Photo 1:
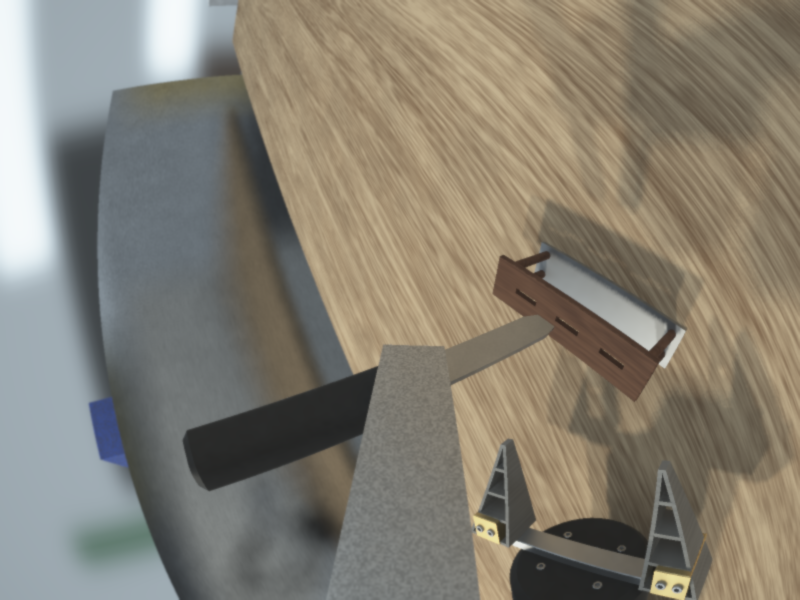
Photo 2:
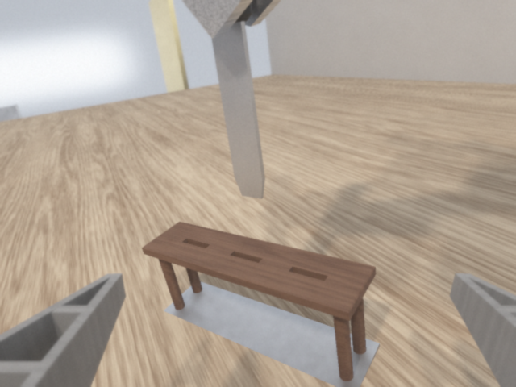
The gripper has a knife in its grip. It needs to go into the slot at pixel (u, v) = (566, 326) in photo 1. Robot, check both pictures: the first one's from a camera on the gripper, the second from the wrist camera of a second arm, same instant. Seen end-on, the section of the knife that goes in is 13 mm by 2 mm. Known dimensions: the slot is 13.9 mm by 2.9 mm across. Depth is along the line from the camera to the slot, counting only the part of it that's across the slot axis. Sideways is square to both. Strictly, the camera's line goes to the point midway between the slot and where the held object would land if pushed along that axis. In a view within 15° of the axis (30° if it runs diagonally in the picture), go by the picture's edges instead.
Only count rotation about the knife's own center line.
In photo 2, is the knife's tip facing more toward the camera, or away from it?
Away
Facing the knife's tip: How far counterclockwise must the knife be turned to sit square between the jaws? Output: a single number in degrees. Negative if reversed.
0
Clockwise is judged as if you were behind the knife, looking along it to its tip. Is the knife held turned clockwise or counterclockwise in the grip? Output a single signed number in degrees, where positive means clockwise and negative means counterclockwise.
0
